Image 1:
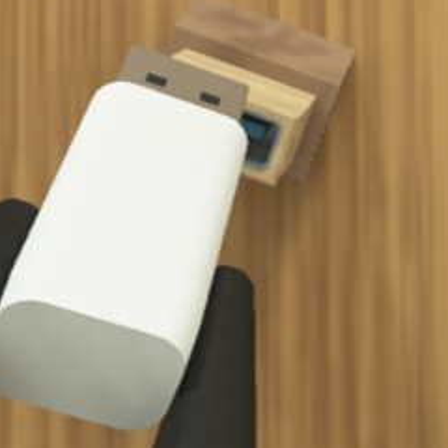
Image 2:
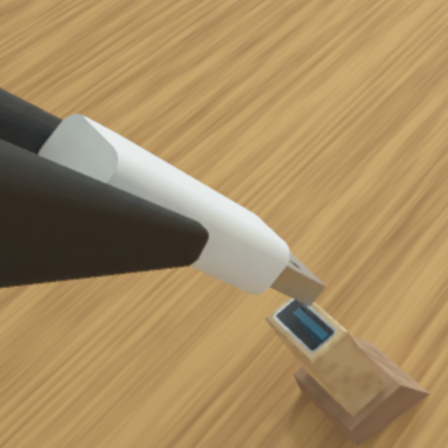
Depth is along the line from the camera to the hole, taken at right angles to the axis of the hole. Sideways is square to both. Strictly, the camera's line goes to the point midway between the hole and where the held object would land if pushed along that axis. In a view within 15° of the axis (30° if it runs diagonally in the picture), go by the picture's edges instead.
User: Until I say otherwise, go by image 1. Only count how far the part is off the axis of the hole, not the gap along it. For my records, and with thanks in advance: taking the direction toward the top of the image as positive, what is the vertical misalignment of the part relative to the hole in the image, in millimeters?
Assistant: +5.4 mm
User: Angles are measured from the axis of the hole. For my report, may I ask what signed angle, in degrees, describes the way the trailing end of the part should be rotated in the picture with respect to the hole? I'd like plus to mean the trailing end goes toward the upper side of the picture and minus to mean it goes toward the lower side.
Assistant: +20°
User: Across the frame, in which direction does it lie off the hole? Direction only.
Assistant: left
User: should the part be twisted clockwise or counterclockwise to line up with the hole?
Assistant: counterclockwise
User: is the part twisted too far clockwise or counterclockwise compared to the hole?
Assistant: clockwise
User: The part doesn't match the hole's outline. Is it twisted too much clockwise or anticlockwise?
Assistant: clockwise
